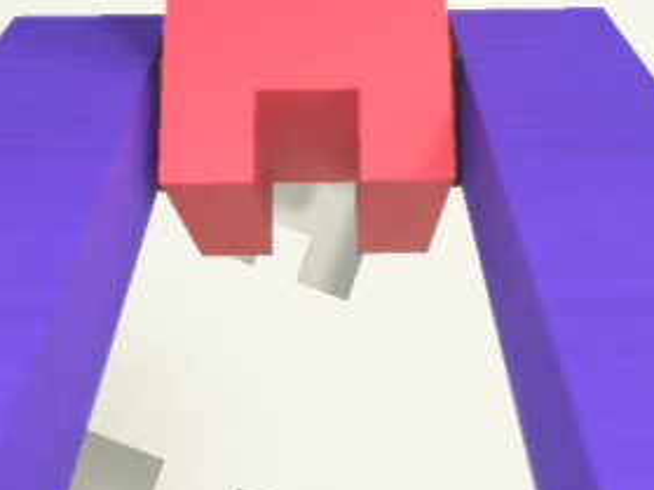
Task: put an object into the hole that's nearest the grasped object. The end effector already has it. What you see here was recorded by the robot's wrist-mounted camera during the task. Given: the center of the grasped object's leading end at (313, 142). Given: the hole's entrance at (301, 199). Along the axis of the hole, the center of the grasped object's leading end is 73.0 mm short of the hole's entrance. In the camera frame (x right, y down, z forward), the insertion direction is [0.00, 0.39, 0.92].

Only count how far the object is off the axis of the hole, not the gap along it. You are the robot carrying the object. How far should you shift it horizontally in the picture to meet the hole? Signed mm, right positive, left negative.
-3.0 mm

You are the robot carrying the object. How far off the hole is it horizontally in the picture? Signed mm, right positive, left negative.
+3.0 mm

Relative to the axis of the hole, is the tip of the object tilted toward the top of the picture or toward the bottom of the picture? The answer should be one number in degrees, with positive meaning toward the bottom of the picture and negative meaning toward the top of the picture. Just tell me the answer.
+1

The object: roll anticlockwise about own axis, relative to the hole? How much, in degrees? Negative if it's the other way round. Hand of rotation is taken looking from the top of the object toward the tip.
+21

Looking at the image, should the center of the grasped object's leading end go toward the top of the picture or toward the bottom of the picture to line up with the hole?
up

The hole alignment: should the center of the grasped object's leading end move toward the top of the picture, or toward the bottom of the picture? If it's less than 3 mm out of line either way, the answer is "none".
up

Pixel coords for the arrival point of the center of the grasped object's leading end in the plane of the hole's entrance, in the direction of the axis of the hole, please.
(322, 253)

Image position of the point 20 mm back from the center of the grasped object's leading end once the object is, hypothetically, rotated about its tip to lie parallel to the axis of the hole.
(309, 89)

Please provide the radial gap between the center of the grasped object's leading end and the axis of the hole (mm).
7.9
